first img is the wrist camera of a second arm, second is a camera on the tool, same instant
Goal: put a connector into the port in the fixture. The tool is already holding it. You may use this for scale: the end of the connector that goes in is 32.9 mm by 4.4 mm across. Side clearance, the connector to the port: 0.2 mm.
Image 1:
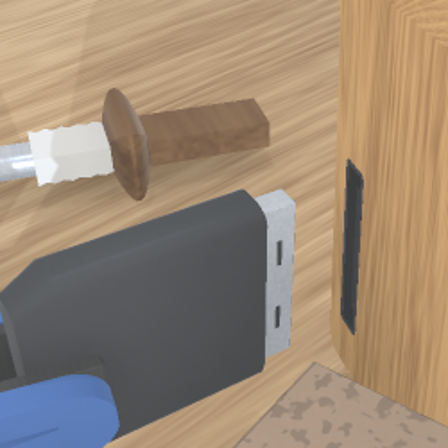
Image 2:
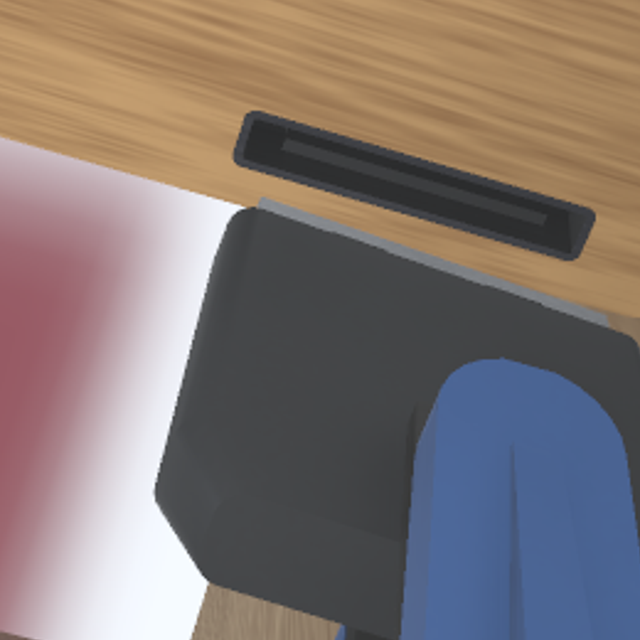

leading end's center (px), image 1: (286, 272)
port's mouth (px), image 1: (351, 252)
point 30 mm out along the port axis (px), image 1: (182, 294)
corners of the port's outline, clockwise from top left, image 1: (349, 163), (361, 178), (353, 331), (342, 315)
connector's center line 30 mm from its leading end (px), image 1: (122, 339)
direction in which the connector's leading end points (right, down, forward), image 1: [0.81, -0.33, 0.48]
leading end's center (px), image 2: (427, 276)
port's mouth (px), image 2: (415, 187)
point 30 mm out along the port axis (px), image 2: (400, 401)
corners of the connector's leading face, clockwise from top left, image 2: (261, 194), (606, 314), (588, 355), (244, 238)
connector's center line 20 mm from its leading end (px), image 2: (433, 391)
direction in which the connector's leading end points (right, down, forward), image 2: [-0.05, -0.24, 0.97]
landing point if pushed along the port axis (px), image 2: (431, 204)
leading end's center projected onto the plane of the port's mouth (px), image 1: (347, 257)
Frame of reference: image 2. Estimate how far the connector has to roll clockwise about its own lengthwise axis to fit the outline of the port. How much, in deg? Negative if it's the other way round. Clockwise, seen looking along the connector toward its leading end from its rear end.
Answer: -3
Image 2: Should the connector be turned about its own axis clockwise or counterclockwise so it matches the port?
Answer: counterclockwise
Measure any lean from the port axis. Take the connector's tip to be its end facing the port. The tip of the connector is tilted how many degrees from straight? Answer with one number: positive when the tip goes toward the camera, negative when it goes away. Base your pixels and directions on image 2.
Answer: -11°
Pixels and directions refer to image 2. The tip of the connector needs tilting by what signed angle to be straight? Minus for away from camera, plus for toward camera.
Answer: +11°
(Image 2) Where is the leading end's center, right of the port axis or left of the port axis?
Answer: right
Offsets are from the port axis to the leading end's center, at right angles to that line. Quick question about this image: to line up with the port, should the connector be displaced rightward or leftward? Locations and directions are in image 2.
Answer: It should be displaced leftward.
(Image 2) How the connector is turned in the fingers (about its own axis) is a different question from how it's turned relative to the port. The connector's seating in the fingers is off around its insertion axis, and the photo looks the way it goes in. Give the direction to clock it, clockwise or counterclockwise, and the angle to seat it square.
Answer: counterclockwise, 3°
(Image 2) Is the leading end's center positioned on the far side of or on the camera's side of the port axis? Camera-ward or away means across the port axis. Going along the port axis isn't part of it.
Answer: far side
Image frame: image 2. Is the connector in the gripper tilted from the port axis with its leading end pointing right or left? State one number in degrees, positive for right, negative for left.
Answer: -2
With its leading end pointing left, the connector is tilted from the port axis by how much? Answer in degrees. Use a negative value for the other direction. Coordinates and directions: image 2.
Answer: 2
